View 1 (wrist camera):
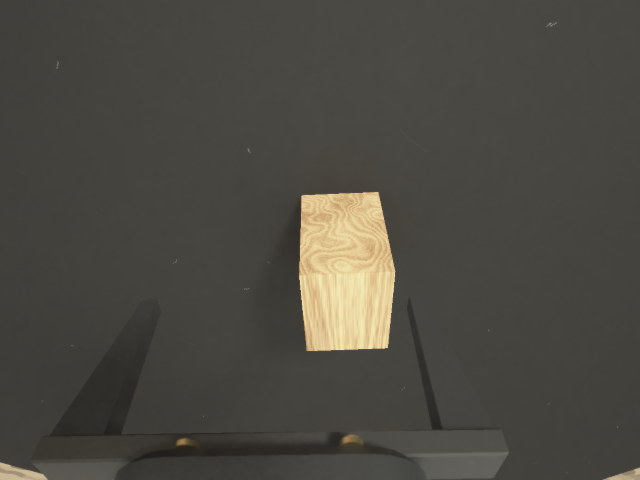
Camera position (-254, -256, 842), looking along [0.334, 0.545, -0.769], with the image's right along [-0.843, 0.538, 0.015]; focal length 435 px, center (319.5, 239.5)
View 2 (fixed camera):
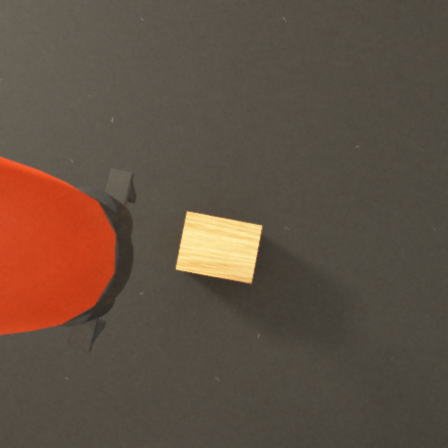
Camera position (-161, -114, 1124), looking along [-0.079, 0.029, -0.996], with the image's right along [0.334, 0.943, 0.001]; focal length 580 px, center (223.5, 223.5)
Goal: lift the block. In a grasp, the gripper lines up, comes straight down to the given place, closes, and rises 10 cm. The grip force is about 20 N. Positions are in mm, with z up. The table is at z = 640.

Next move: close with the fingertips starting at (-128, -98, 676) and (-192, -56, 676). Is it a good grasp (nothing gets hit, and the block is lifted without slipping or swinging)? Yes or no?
No
